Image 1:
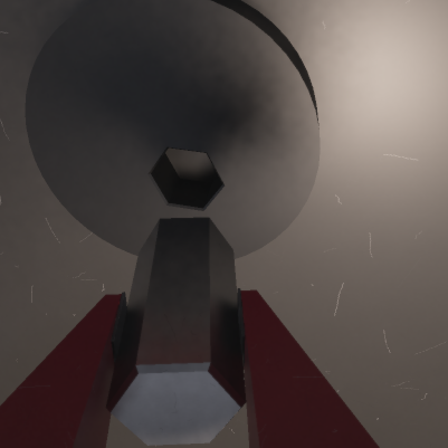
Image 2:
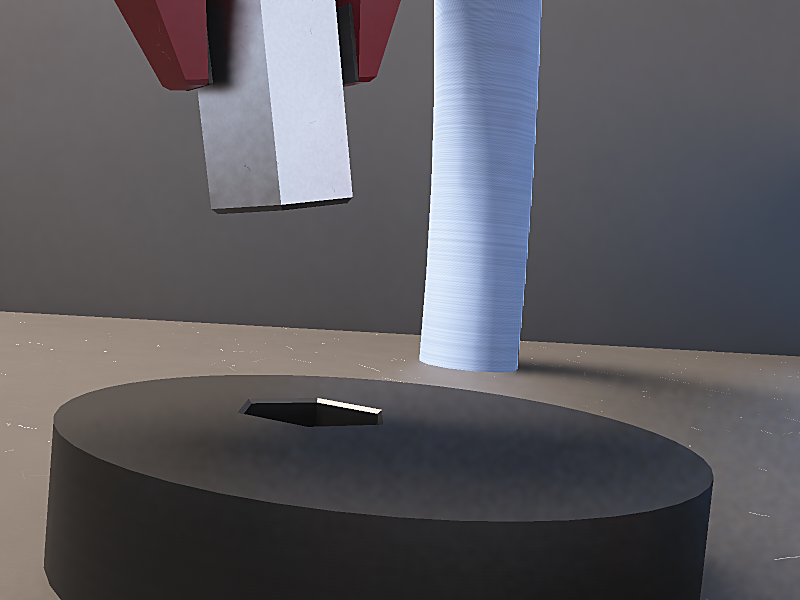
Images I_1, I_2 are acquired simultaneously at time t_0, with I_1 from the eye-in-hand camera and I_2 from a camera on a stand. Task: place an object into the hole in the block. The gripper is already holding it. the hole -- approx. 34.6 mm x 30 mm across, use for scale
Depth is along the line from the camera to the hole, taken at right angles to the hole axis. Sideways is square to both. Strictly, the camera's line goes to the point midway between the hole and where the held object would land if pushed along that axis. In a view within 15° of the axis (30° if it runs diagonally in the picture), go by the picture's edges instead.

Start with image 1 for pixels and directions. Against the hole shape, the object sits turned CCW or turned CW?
CCW
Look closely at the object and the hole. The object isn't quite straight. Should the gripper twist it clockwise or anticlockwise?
clockwise
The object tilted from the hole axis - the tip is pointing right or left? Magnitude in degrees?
Left, 11.0 degrees
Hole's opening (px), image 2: (313, 411)
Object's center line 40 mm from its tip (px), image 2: (264, 16)
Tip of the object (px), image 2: (284, 207)
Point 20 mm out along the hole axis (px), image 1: (174, 205)
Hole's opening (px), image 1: (185, 179)
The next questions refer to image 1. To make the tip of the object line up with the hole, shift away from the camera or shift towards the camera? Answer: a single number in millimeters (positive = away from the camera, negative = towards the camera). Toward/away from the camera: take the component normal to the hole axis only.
4
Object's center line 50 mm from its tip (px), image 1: (177, 387)
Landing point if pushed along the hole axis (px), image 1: (210, 182)
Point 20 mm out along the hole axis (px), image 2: (320, 324)
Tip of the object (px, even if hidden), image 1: (186, 248)
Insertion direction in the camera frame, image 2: [-0.09, 0.99, 0.06]
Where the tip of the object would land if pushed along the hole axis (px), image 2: (267, 412)
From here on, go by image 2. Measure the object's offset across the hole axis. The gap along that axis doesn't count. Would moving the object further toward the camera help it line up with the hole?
No
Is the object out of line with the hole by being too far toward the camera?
Yes
